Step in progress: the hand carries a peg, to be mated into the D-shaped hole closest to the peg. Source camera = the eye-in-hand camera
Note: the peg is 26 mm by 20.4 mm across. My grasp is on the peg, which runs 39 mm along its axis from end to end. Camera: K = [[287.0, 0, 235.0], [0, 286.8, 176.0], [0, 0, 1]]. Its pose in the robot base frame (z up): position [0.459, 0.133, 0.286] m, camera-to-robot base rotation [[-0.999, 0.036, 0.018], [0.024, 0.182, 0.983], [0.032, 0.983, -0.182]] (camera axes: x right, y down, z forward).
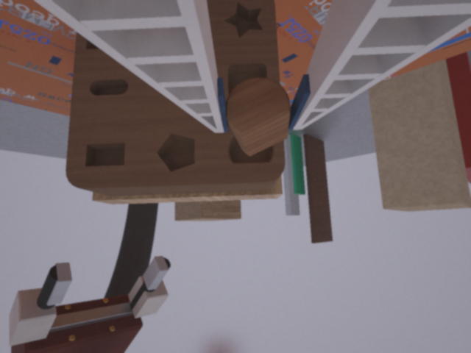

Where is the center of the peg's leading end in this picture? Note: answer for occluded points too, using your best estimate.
(262, 135)
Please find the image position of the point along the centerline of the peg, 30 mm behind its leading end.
(258, 114)
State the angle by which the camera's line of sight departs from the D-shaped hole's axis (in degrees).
16.0°
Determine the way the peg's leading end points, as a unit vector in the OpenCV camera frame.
[0.15, 0.15, 0.98]
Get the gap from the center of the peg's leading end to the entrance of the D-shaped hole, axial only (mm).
31 mm
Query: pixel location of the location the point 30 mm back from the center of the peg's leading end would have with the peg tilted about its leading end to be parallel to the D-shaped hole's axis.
(267, 112)
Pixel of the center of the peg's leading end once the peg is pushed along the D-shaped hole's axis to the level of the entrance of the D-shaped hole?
(259, 151)
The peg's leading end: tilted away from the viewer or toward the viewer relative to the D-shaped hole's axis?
Away
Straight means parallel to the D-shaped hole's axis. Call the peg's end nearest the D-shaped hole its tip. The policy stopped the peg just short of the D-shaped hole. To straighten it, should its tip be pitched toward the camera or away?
Its tip should be pitched toward the camera.
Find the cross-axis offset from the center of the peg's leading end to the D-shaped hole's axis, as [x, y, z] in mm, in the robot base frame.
[5.2, 0.0, -1.7]
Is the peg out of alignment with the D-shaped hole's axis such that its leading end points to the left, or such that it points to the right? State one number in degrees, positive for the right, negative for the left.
6.7
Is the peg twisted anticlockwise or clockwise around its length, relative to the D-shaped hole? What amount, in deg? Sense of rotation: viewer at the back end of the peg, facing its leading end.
Anticlockwise, 22.5°
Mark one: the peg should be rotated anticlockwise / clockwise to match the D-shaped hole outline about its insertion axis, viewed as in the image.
clockwise
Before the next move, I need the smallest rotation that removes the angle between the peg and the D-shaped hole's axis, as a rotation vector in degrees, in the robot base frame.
[1, 0, -7]
